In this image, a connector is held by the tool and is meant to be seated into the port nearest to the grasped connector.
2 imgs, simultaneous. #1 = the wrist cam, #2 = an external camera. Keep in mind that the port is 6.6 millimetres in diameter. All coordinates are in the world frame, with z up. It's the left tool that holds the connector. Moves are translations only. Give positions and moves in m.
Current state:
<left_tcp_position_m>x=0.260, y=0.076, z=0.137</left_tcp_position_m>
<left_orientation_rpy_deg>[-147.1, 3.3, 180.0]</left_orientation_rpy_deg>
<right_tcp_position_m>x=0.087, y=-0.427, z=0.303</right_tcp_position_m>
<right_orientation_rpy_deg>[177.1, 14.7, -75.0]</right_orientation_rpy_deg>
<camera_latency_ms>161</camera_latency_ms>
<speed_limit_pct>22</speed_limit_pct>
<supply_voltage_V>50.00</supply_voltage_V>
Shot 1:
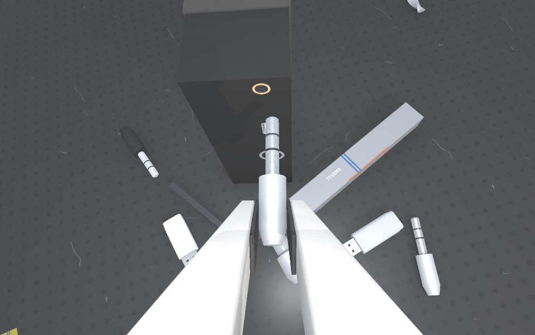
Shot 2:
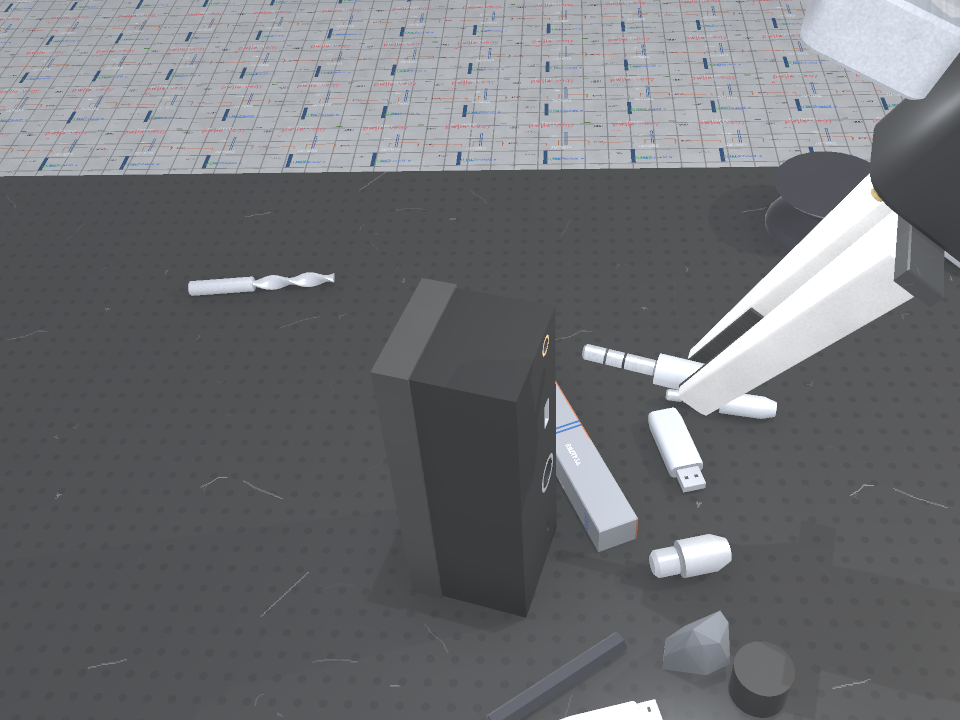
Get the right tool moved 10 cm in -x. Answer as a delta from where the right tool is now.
x=-0.100, y=0.000, z=0.000
